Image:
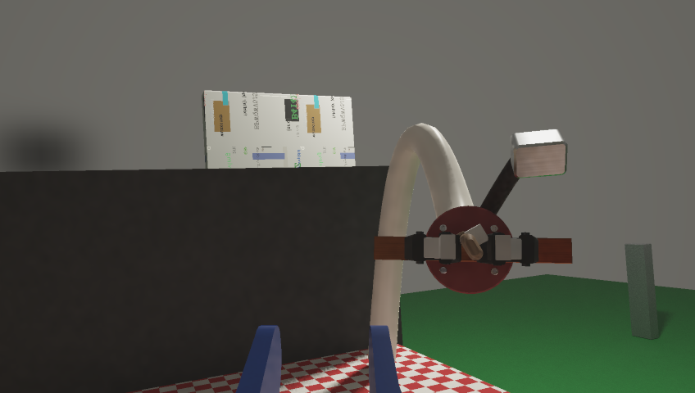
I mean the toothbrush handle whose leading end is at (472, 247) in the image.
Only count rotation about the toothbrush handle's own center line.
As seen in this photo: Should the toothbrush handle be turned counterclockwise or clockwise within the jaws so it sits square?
Clockwise
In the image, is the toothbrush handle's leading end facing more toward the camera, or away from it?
Toward
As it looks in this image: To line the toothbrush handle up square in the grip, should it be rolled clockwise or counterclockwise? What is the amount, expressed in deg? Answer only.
Clockwise, 30 deg
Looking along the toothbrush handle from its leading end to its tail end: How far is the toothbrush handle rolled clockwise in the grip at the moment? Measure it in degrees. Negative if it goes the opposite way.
-30
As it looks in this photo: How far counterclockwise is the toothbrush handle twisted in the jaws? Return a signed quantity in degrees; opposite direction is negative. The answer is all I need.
30
